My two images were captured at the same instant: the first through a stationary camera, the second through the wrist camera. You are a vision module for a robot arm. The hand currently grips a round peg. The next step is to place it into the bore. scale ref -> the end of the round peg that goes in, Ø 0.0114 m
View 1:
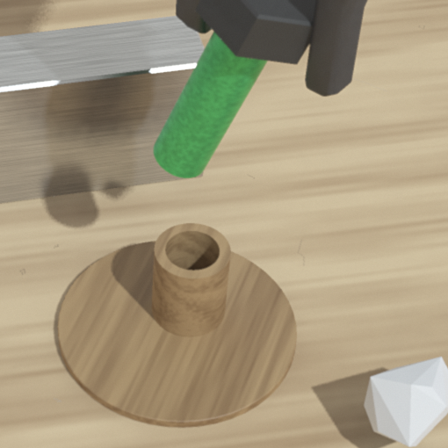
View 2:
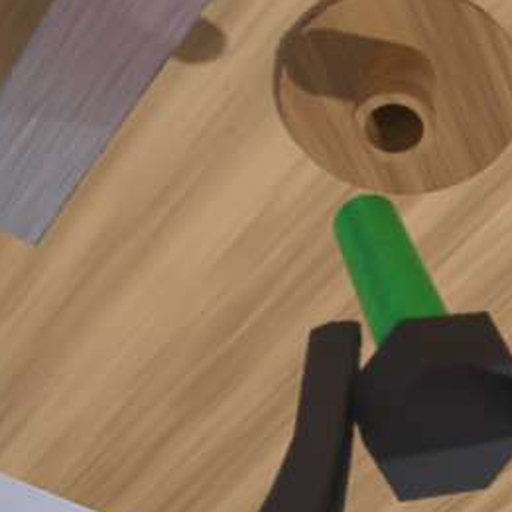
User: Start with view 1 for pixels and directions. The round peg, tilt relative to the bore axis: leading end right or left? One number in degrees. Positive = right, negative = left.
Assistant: -18

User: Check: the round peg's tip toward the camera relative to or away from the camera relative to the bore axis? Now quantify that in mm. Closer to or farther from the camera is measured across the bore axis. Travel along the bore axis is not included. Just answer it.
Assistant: Away, 1.3 mm

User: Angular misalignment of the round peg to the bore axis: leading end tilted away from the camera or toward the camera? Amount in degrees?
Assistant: Away, 5 degrees

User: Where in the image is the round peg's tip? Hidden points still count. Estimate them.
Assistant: [177, 160]

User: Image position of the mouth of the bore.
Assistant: [192, 250]

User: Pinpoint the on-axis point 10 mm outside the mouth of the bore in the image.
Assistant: [194, 217]

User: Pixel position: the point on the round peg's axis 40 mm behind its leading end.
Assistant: [254, 21]

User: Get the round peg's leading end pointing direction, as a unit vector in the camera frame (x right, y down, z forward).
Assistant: [-0.29, 0.58, 0.76]

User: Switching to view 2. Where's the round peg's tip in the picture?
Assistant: [363, 218]

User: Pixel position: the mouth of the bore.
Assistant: [393, 128]

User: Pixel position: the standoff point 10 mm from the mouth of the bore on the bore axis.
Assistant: [391, 159]

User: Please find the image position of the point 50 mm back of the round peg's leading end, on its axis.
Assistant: [456, 431]

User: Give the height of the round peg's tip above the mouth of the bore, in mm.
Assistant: 24.6 mm

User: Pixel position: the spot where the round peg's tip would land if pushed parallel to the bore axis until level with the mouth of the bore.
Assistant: [372, 135]

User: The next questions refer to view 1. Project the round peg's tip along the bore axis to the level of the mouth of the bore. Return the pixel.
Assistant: [172, 244]

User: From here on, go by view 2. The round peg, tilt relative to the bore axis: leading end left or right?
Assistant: Left

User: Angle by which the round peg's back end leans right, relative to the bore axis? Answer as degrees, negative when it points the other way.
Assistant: 16
